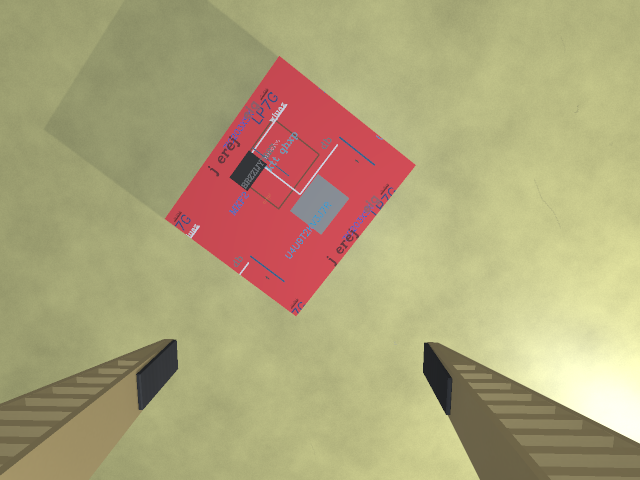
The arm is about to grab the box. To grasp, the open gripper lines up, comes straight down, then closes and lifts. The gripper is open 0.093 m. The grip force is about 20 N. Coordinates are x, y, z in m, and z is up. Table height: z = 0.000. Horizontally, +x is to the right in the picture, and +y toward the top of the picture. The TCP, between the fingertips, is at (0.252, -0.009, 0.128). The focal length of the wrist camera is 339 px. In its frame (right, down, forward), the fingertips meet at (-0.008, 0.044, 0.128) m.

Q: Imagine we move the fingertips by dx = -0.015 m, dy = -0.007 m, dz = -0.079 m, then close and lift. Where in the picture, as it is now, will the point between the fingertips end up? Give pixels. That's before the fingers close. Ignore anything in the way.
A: (285, 305)

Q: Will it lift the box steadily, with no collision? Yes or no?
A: No
